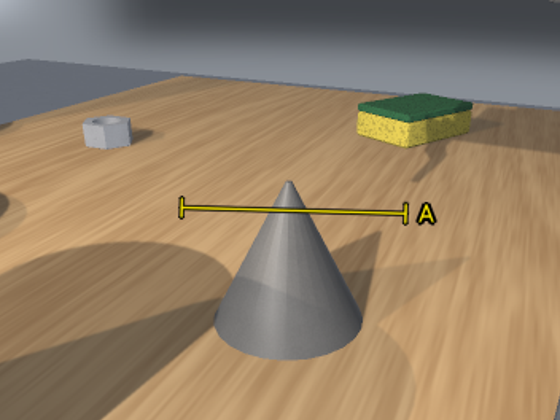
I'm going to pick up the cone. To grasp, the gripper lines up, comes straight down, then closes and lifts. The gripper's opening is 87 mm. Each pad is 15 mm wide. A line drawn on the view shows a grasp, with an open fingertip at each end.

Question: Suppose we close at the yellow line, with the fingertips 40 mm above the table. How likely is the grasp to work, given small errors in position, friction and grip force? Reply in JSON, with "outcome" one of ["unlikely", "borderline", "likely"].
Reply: {"outcome": "unlikely"}
